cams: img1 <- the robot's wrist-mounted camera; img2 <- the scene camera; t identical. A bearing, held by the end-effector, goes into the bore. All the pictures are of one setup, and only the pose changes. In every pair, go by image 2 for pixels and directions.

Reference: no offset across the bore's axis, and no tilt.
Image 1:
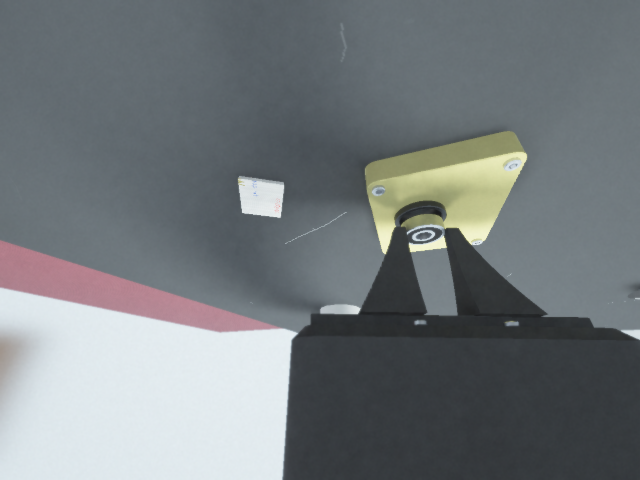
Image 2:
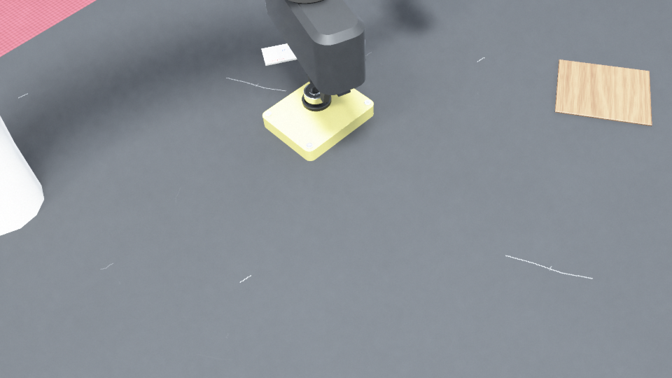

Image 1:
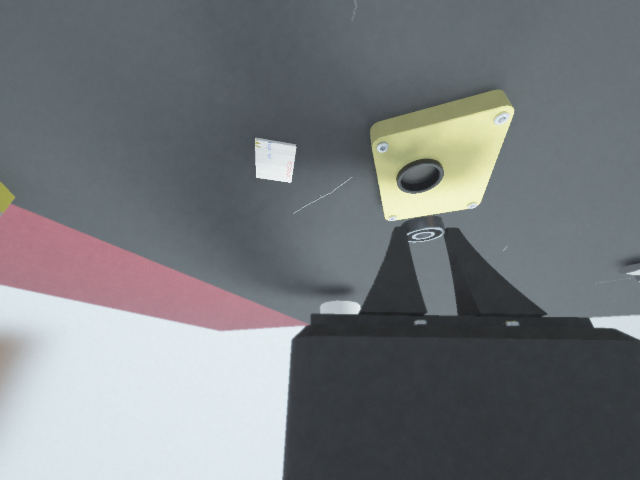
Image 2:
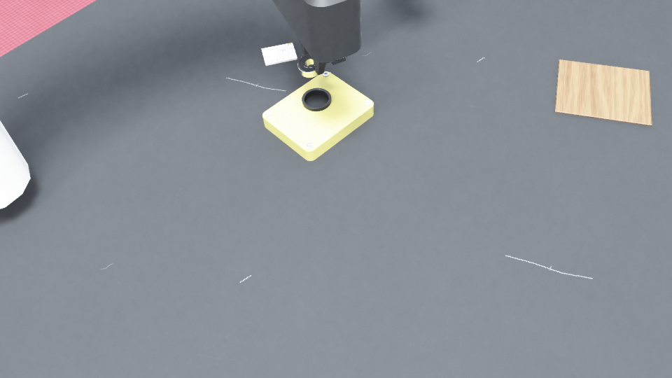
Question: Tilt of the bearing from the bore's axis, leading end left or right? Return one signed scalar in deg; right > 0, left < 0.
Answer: 7
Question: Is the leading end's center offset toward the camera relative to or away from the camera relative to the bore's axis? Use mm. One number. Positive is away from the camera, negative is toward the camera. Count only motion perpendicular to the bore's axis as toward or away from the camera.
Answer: 4.9

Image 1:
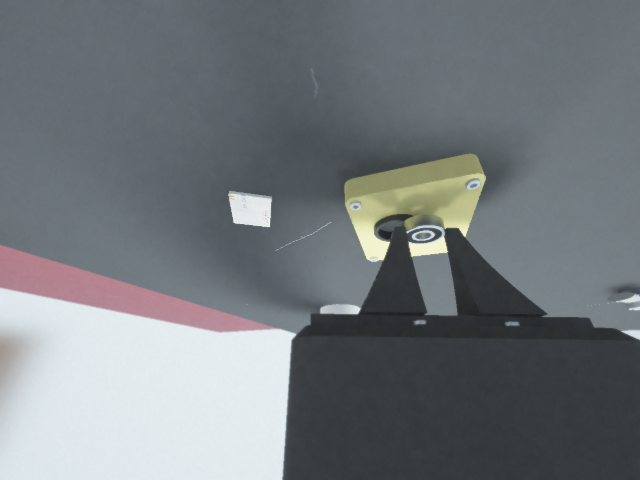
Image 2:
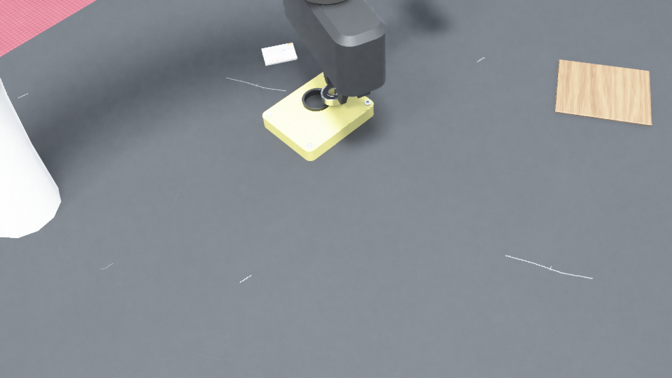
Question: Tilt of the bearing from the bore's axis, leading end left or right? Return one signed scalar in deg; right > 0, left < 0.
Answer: 3
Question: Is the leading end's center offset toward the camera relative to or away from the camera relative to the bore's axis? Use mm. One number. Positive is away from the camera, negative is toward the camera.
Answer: -4.2

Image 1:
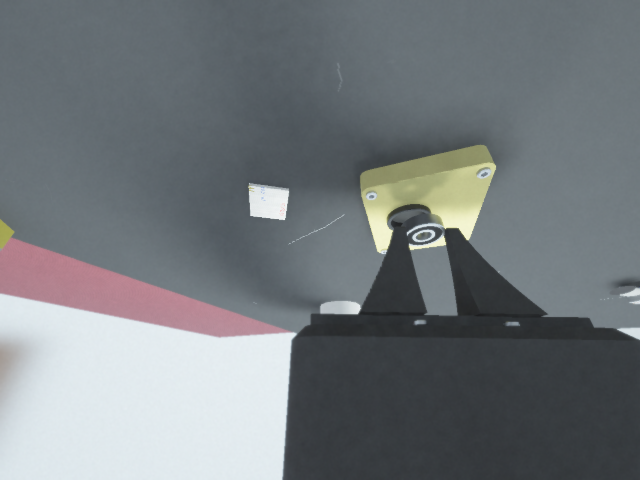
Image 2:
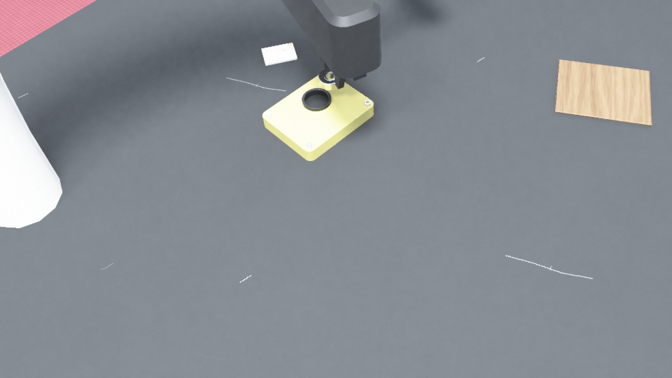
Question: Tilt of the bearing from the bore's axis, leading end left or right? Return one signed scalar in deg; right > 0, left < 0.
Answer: -3
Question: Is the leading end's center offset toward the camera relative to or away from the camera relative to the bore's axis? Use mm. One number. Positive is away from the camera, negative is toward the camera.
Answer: 5.8

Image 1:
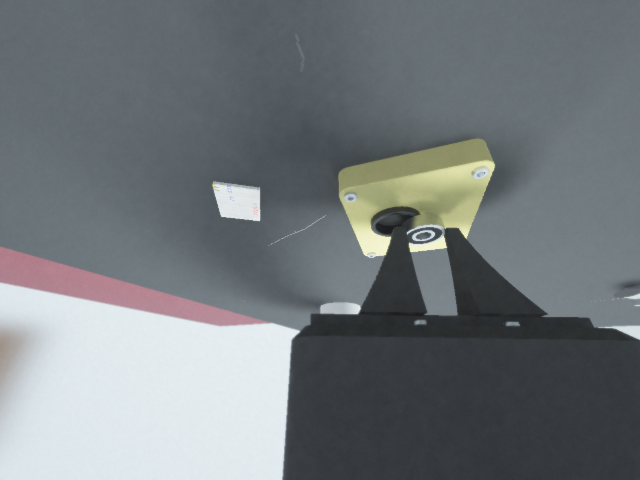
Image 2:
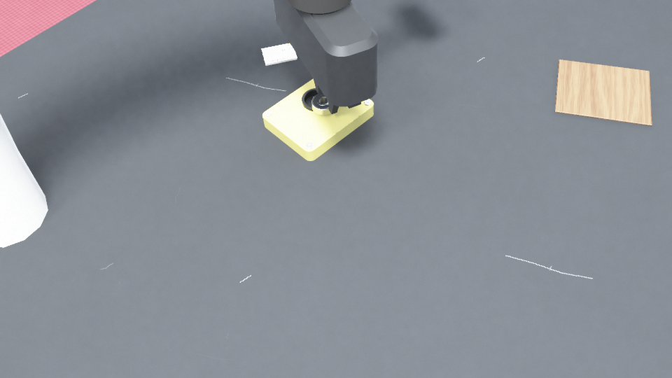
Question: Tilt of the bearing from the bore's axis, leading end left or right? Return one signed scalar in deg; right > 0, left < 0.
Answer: -1
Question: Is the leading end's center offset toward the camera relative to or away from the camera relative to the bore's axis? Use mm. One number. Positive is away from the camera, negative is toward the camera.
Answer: -11.9
